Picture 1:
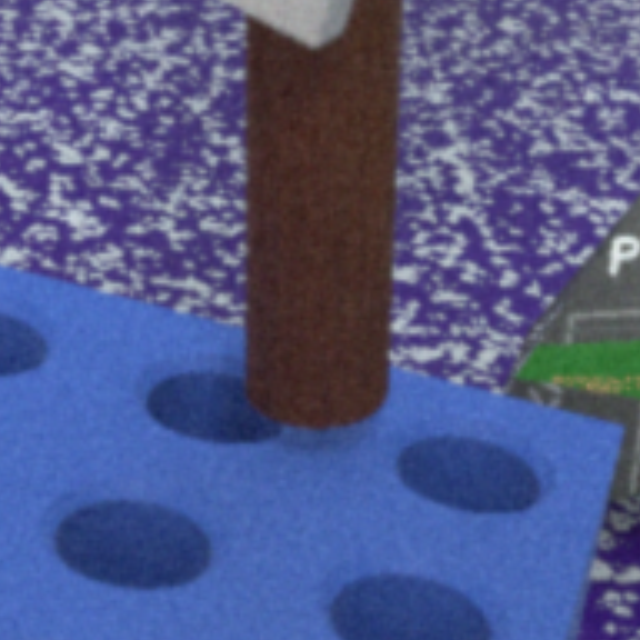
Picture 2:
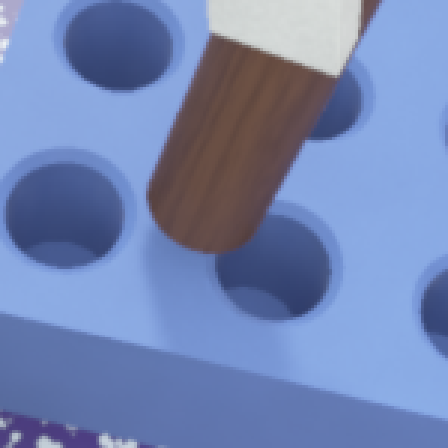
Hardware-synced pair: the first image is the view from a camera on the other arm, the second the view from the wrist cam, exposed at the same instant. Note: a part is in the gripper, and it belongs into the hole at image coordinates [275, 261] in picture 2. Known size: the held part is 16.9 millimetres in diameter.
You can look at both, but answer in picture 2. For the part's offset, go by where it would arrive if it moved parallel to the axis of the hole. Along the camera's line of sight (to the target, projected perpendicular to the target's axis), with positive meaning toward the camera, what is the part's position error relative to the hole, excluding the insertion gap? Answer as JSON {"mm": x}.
{"mm": -2.1}

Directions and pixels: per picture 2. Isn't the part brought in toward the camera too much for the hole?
No

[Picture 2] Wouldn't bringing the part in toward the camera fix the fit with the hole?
Yes

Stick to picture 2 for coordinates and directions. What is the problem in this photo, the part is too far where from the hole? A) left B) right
A

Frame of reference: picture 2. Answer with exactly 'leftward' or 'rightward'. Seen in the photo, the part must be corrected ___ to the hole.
rightward

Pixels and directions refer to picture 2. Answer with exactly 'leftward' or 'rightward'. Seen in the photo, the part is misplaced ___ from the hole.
leftward

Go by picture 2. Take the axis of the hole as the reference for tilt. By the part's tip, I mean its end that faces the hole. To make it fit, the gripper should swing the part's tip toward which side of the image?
Right

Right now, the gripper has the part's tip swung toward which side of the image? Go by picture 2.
Left

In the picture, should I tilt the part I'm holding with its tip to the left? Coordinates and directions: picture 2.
No

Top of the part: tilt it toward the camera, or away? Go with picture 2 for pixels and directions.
Toward

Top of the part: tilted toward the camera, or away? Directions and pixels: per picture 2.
Away

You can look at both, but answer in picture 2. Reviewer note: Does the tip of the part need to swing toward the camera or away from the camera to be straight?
The tip needs to swing 6° away from the camera.
